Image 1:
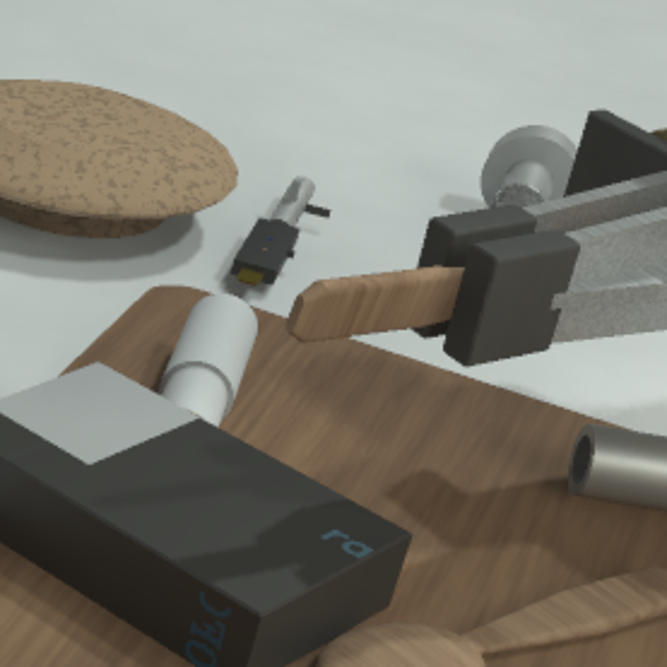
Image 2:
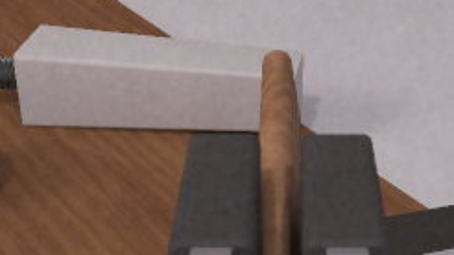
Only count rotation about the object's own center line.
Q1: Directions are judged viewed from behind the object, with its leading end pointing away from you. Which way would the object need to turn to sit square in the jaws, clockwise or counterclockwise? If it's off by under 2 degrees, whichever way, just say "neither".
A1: Clockwise

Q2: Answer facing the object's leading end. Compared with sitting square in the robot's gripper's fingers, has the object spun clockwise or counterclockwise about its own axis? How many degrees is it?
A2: Clockwise, 8 degrees
